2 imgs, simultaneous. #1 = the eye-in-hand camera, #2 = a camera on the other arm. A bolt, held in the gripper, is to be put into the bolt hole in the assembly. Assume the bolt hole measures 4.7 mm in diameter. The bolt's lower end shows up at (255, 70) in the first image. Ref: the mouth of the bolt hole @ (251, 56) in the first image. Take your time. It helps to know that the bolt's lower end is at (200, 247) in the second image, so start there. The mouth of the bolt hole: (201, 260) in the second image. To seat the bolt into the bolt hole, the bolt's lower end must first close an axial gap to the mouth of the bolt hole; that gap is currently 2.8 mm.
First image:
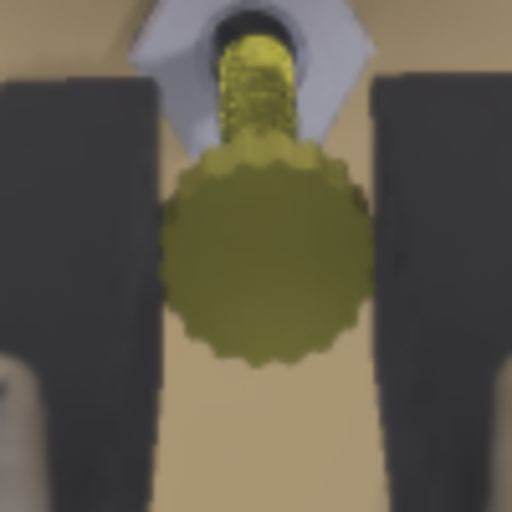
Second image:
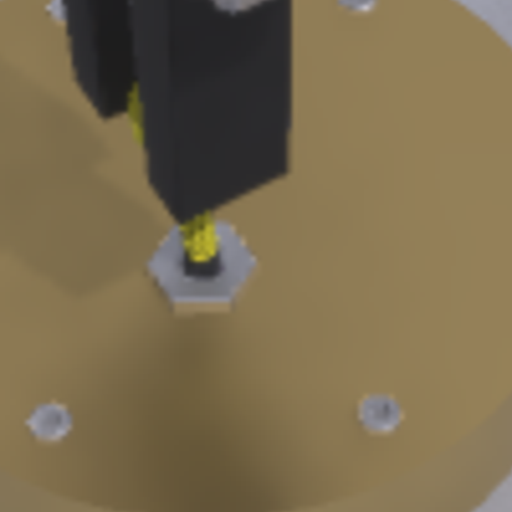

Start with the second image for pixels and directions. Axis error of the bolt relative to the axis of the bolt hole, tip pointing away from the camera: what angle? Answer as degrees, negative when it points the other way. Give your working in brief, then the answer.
If it were straight, the bolt would be seen about 37° from end-on
It's seen about 34° from end-on
Its rear end leans 37 - 34 = 3° nearer to the camera, so its tip points further from the camera
Answer: 3
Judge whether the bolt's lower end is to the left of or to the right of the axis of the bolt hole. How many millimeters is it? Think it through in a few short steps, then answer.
Tip at (200, 247), bolt hole at (201, 260)
Gap along the axis ≈ 2.8 mm
Pushed straight in, it lands at (202, 261)
Its miss has a component of 0.1 px to the right
Scale that way ≈ 8.59 px/mm
Offset = 0.1 / 8.59 = 0.0 mm
Answer: 0.0 mm
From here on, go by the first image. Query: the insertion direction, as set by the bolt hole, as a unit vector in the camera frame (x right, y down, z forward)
[-0.03, -0.14, 0.99]
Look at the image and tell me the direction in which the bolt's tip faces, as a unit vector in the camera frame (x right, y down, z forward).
[-0.05, -0.22, 0.97]
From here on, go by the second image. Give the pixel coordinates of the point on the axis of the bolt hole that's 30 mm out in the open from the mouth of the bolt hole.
(188, 92)
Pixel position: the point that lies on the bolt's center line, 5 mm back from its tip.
(196, 223)
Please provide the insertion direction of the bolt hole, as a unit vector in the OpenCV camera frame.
[0.06, 0.55, 0.83]
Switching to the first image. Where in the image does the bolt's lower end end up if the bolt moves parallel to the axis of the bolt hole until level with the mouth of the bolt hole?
(255, 58)
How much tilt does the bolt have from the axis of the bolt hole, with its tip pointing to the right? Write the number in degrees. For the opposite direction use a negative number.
-1
